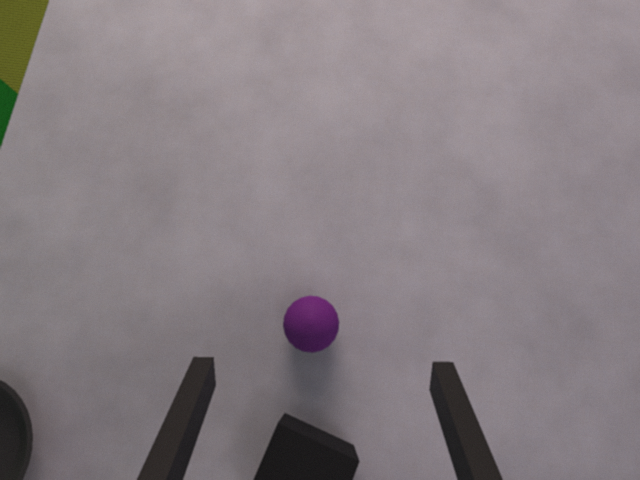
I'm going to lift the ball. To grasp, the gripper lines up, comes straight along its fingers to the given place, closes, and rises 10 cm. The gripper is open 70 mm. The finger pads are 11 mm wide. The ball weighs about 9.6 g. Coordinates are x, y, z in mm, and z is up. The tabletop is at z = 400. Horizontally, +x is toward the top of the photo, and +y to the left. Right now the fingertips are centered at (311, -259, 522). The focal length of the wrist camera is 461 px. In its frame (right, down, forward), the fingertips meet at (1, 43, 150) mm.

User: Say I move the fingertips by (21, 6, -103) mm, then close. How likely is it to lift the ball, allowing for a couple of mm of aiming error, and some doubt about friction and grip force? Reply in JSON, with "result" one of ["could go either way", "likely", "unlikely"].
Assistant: {"result": "likely"}

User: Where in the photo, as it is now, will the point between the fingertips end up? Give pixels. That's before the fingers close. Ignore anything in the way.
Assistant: (311, 327)

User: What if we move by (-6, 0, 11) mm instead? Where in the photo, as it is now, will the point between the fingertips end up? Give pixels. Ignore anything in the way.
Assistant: (322, 395)

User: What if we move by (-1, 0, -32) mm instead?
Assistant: (322, 372)

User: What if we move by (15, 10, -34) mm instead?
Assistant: (298, 331)

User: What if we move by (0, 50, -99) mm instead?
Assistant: (229, 367)

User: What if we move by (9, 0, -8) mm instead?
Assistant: (322, 344)

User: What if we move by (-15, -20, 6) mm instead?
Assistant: (387, 427)

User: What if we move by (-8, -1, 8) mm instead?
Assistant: (326, 401)

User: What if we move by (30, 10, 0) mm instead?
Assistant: (292, 282)
